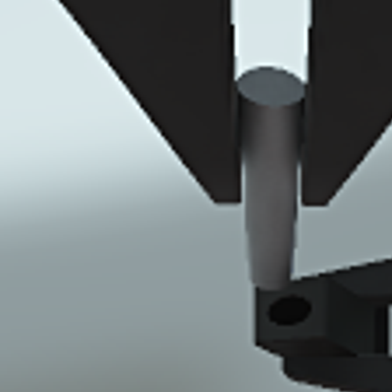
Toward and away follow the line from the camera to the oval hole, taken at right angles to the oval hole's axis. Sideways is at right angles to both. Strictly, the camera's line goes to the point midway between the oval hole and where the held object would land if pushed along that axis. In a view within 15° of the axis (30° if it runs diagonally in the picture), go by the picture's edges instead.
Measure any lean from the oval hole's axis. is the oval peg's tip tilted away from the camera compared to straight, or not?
yes

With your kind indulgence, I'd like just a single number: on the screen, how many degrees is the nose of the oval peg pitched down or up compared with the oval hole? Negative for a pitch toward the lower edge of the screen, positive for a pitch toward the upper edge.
-13°

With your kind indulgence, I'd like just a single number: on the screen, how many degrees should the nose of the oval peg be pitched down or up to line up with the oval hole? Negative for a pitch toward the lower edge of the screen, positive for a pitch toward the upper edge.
+13°

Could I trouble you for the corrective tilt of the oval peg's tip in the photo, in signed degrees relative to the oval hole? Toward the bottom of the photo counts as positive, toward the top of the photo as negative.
-13°

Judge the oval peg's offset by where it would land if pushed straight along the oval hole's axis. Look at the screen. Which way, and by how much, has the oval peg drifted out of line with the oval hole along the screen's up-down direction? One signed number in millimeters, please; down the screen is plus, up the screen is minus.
-3 mm

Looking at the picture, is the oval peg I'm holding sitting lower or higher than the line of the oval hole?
higher

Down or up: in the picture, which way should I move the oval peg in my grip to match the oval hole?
down

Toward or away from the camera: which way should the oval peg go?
Toward the camera
